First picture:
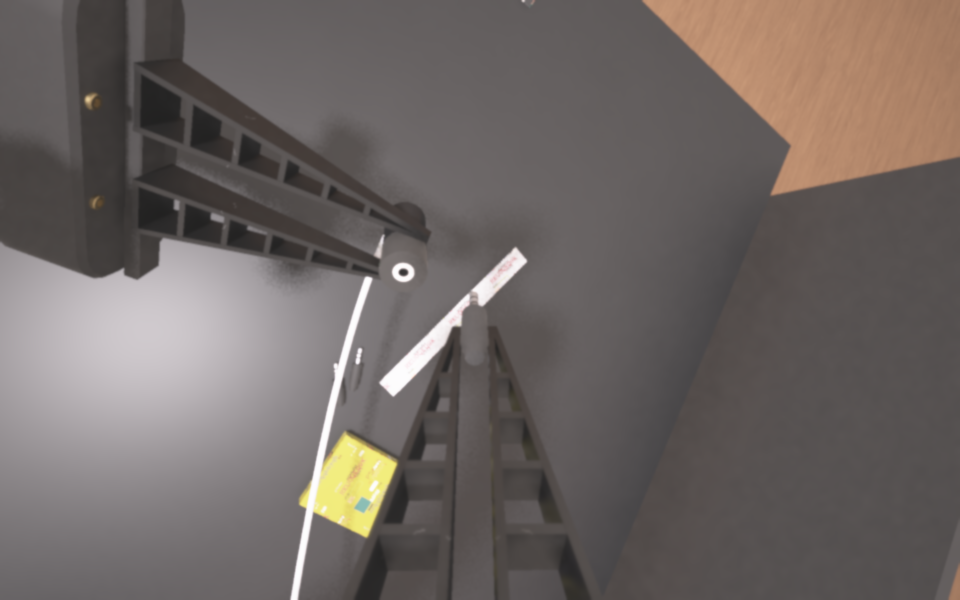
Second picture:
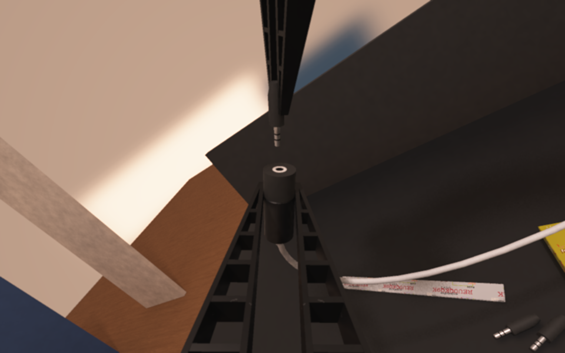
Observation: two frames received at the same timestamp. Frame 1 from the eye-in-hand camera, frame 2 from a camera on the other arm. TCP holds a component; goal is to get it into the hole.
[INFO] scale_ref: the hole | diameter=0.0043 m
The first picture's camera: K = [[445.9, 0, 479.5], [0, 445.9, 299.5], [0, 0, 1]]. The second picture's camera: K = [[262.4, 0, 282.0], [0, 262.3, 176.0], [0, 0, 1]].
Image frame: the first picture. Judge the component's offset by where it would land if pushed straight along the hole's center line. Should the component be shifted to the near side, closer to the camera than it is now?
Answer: Yes
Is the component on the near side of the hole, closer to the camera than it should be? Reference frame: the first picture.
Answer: No
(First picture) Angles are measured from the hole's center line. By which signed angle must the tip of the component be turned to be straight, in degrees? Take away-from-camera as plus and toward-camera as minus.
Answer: -4.9°
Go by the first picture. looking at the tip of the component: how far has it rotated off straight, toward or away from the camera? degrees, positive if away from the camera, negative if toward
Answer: +4.9°
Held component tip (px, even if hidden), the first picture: (473, 294)
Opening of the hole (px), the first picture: (403, 272)
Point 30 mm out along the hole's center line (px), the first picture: (401, 324)
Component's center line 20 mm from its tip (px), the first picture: (474, 324)
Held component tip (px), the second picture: (277, 145)
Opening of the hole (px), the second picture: (279, 169)
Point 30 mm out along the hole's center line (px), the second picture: (280, 111)
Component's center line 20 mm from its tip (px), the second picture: (276, 114)
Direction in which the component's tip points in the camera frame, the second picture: [0.03, 0.83, 0.55]
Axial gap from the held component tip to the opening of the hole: 3.1 mm
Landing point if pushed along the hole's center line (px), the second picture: (277, 150)
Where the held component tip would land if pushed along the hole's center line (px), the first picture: (472, 289)
